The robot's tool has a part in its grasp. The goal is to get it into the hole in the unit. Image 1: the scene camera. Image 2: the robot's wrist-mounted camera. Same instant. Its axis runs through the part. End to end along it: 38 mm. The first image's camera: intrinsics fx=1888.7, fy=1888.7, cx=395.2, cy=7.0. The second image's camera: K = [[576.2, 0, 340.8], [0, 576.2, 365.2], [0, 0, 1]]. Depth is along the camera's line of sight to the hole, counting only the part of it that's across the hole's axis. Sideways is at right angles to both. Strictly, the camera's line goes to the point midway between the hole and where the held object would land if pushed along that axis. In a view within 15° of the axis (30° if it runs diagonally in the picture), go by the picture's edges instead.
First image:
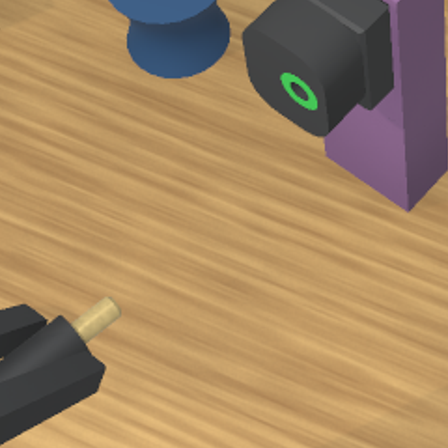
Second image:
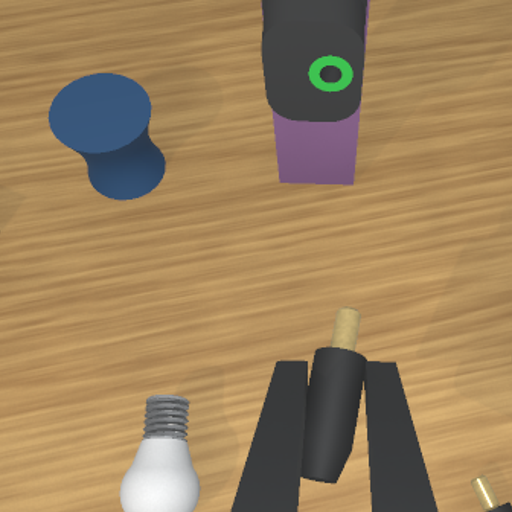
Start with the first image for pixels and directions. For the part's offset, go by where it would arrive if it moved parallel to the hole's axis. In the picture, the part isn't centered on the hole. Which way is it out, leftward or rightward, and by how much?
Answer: Rightward, 4.7 mm

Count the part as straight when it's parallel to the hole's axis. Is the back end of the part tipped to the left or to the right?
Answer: left

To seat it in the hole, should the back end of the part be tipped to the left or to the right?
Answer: right

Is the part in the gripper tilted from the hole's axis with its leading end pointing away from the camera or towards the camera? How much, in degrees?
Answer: Towards, 7°

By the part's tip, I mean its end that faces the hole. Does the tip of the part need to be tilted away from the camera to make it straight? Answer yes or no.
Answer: yes
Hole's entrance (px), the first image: (299, 91)
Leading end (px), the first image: (116, 304)
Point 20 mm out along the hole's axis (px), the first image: (242, 147)
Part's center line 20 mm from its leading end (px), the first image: (42, 362)
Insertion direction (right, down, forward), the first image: [0.63, -0.63, 0.45]
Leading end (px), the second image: (349, 310)
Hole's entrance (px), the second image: (330, 74)
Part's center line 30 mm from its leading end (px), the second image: (325, 442)
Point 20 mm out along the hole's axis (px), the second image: (329, 136)
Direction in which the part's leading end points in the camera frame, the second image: [0.17, -0.94, 0.29]
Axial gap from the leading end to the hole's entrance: 0.0671 m
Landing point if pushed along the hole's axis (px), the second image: (350, 76)
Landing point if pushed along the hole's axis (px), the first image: (315, 103)

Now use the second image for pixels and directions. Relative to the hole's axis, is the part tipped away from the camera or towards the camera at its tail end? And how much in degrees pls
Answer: Away, 2°
